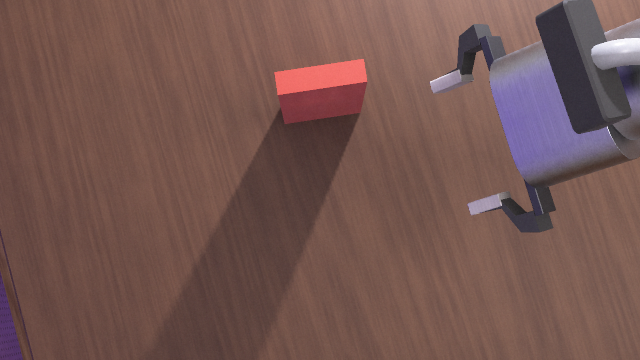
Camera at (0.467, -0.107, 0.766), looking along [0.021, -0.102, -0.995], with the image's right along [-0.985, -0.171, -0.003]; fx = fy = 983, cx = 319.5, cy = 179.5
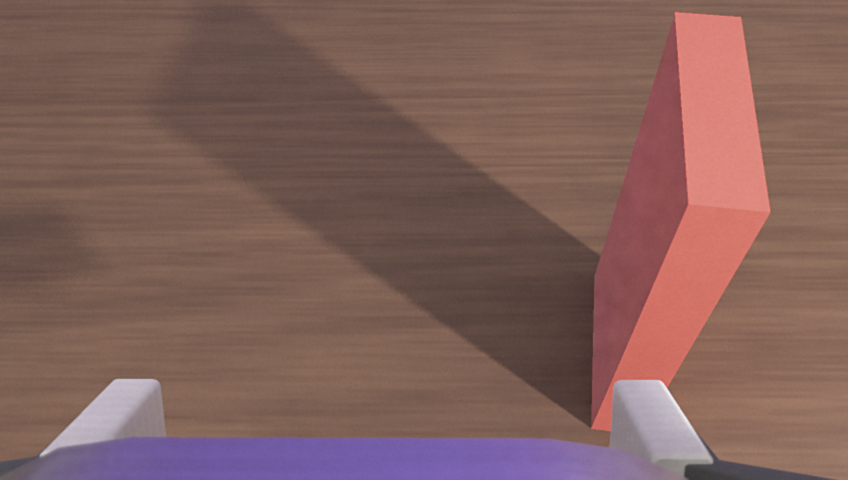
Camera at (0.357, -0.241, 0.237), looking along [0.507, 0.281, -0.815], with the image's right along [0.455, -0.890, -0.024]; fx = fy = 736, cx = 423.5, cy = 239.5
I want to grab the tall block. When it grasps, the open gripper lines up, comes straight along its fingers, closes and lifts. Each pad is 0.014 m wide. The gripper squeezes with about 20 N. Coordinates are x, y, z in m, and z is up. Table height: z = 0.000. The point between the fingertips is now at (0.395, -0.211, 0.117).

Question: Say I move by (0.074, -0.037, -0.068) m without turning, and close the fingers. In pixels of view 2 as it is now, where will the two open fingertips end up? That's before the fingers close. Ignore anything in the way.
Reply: (508, 343) and (779, 344)

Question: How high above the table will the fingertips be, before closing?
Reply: 0.049 m

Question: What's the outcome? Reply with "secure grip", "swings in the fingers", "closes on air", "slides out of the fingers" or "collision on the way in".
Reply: secure grip

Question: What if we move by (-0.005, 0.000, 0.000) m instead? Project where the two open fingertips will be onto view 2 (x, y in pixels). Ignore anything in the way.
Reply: (148, 446) and (600, 448)

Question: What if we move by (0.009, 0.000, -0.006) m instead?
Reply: (205, 392) and (620, 393)
